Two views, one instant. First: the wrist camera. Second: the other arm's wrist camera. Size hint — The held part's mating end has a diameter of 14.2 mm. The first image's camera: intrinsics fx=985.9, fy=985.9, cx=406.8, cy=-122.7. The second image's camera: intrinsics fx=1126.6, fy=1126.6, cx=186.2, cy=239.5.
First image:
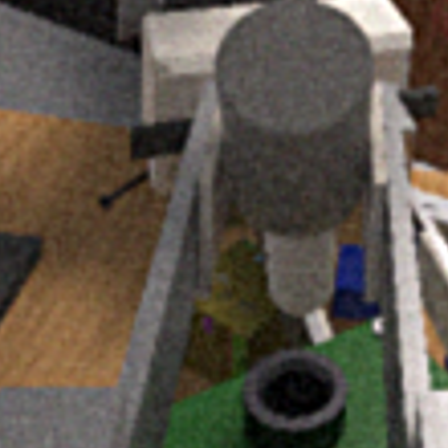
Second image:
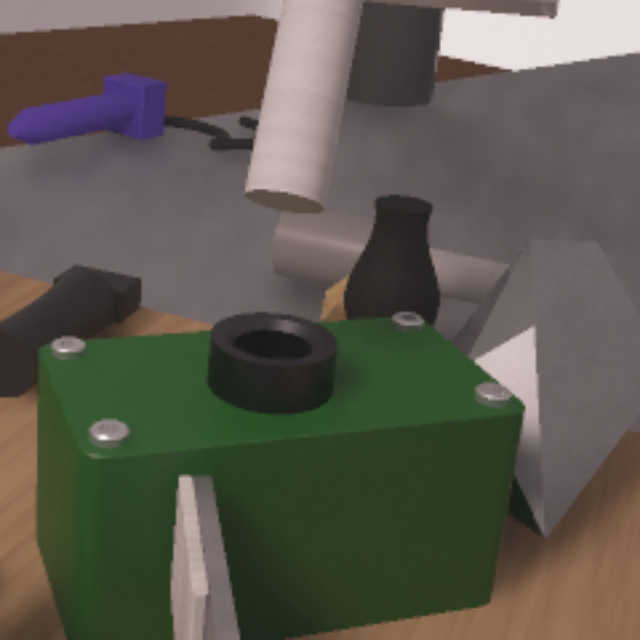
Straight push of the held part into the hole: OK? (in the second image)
Not yet. Swing the held part's top 6° left and 31° to the near side, pivoting on its leading end. Shift the held part 1.3 mm to the far side. Then push it straight in.
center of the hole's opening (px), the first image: (295, 387)
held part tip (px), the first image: (301, 282)
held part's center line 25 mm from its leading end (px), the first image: (300, 233)
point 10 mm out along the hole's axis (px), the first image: (297, 349)
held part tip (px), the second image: (284, 202)
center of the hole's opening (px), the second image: (273, 337)
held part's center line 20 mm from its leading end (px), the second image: (305, 94)
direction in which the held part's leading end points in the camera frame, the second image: [-0.20, 0.96, -0.18]
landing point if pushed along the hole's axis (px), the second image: (271, 340)
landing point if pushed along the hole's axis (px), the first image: (296, 382)

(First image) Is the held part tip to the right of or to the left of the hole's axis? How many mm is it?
0.2 mm right
